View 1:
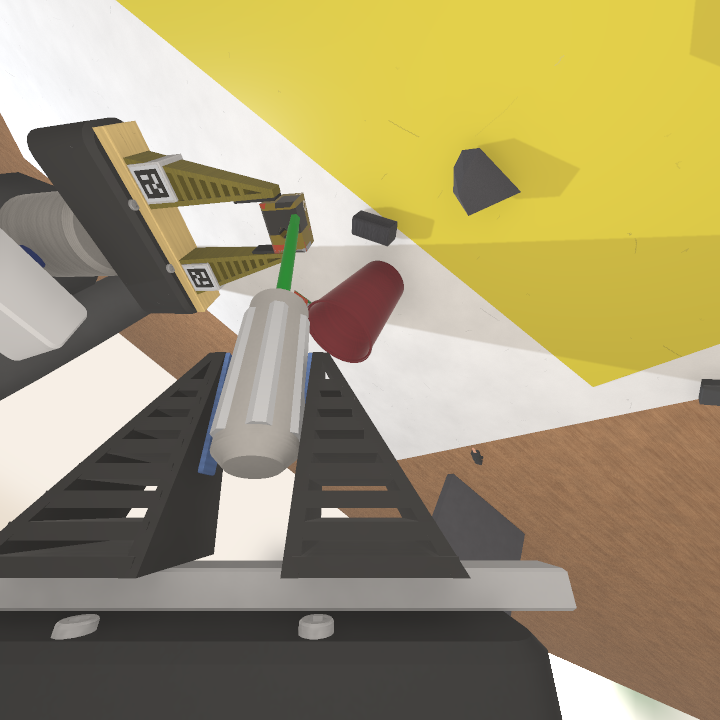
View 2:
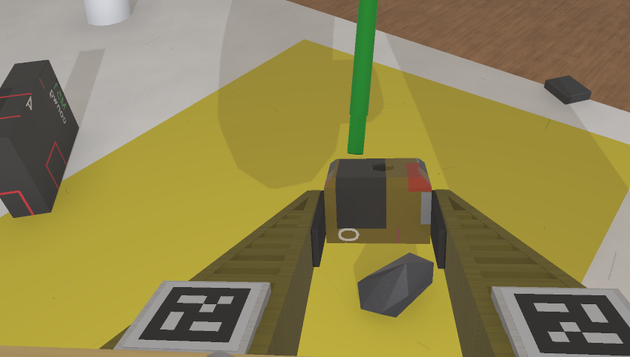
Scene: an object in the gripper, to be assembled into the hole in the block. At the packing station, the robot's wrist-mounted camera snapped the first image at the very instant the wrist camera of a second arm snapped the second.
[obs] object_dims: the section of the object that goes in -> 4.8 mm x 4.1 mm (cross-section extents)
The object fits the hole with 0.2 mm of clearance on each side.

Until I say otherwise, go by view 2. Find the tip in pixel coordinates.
[355, 153]
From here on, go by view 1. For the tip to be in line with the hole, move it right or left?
Left
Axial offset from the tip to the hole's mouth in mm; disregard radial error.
0.9 mm
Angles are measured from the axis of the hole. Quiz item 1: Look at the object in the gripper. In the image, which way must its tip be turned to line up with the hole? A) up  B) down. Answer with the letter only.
B
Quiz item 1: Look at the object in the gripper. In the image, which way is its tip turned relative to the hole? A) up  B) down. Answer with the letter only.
A
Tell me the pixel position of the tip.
[295, 218]
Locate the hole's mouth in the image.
[283, 233]
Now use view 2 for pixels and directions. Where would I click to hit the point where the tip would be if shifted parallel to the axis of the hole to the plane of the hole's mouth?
[355, 157]
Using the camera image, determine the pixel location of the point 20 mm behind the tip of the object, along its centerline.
[362, 75]
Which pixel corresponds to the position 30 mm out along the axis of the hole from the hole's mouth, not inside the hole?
[381, 39]
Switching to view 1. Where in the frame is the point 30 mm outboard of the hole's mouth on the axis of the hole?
[258, 261]
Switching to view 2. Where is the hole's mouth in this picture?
[382, 167]
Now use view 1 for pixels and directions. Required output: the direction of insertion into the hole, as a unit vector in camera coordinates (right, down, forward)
[0.16, -0.67, 0.73]
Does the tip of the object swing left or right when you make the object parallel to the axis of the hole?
Right
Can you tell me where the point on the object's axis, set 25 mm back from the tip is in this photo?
[290, 244]
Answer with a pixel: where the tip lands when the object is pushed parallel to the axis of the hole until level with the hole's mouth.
[295, 217]
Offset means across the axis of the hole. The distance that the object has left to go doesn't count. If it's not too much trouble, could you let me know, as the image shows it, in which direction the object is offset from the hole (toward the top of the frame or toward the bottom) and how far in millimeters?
Toward the top of the frame, 7.7 mm
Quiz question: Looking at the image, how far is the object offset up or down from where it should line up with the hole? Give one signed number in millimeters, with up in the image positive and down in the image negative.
+7.7 mm
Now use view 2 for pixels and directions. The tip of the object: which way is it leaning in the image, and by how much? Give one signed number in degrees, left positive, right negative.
6°
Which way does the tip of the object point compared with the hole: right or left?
Left
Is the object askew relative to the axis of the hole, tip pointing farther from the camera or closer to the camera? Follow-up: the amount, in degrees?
13 degrees closer
